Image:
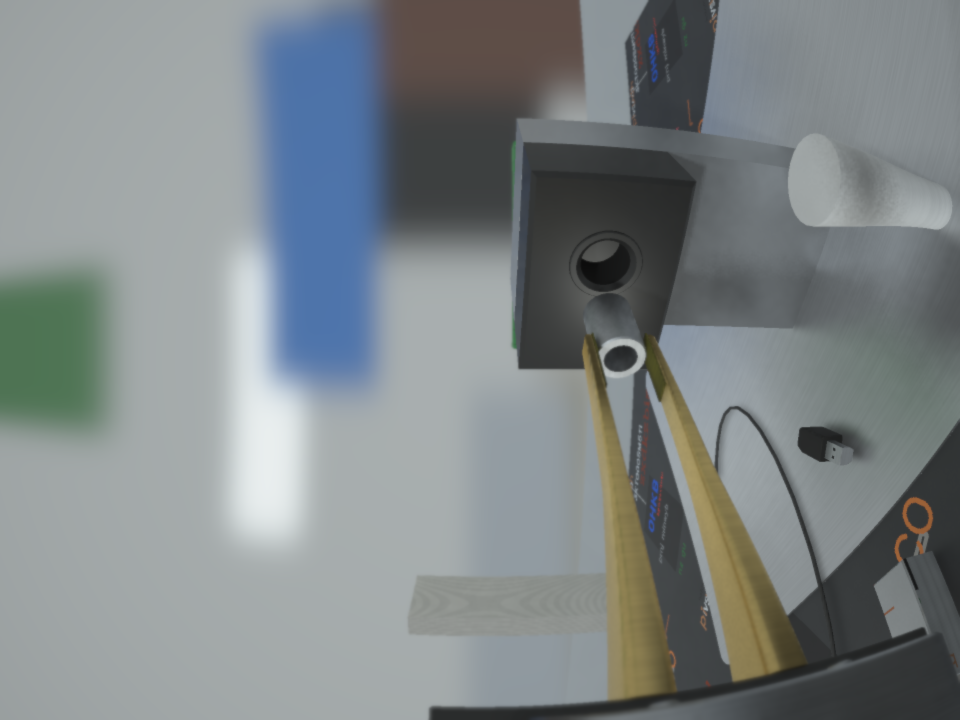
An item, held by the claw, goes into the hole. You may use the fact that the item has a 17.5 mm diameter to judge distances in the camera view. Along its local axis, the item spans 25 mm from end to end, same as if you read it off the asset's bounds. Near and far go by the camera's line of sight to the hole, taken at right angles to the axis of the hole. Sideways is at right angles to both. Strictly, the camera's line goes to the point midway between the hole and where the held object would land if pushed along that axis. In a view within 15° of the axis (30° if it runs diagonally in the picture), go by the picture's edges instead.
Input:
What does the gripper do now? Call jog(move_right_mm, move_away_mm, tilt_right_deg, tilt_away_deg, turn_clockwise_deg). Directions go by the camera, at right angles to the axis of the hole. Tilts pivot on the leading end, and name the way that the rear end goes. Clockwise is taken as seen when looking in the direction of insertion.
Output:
jog(5.7, -13.3, 1, 0, 0)
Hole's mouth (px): [606, 265]
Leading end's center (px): [606, 313]
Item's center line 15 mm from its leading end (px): [614, 339]
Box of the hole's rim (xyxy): [581, 243, 631, 287]
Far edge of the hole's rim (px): [613, 285]
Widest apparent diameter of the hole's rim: 51 px
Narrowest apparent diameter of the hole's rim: 43 px
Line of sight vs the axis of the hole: 32.4°
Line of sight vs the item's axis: 37.1°
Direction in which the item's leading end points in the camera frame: [0.01, -0.65, 0.76]
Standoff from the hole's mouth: 9 mm
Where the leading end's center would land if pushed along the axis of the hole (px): [602, 299]
